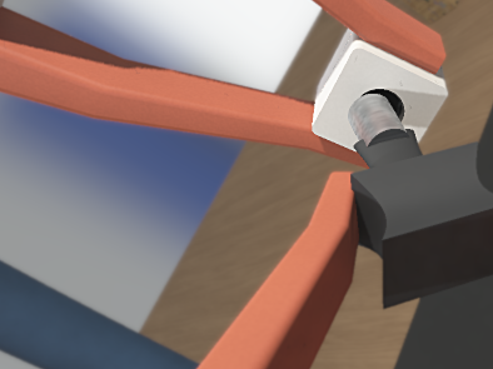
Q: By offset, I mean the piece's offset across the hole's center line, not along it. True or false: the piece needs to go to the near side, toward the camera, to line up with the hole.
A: False

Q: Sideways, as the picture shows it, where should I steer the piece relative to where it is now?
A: Further right

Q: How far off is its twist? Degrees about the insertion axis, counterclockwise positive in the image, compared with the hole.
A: +30

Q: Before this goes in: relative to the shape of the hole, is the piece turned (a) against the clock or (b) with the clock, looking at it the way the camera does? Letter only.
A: a

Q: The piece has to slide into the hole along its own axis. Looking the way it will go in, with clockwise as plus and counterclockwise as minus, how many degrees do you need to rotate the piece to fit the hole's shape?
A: +30°

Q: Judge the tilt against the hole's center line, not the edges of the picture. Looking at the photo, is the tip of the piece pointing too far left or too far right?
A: It's pointing too far left.

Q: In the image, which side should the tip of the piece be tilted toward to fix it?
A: Right

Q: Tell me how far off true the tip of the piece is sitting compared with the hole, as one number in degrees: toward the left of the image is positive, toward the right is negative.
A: 19°

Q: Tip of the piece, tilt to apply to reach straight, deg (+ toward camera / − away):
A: -12°
